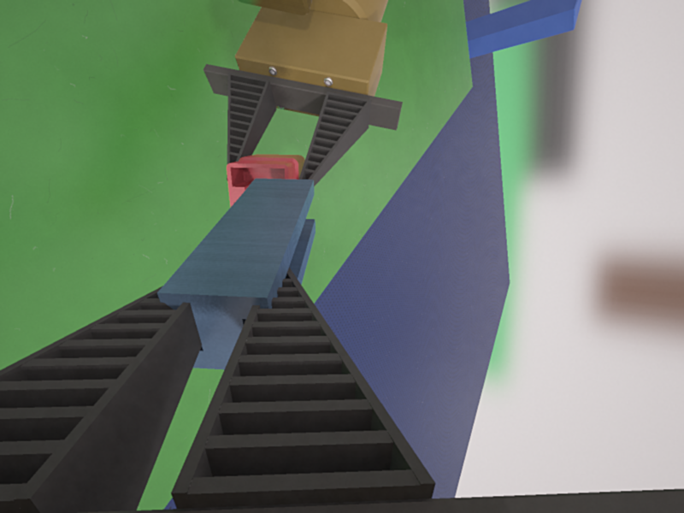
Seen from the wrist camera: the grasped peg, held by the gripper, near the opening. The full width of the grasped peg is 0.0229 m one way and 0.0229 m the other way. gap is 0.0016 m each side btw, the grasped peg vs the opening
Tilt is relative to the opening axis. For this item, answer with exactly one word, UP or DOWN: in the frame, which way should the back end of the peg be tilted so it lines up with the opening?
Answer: UP

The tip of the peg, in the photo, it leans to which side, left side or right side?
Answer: right

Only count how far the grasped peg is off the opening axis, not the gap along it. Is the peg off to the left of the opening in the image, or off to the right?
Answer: It's off to the right.
